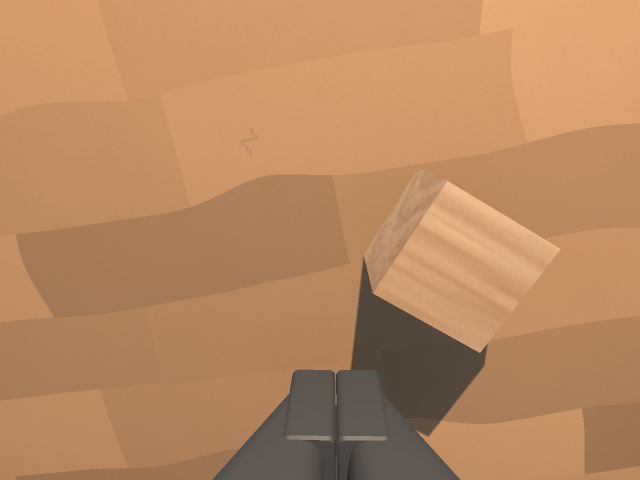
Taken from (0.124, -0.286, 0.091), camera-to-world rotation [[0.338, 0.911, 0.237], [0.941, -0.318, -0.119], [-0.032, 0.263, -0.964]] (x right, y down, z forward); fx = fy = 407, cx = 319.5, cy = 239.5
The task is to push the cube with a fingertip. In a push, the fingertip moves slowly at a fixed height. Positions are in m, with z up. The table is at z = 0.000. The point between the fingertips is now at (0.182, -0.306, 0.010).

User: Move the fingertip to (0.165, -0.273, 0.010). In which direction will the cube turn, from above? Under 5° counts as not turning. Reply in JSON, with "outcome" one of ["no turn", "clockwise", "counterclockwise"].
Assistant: {"outcome": "counterclockwise"}
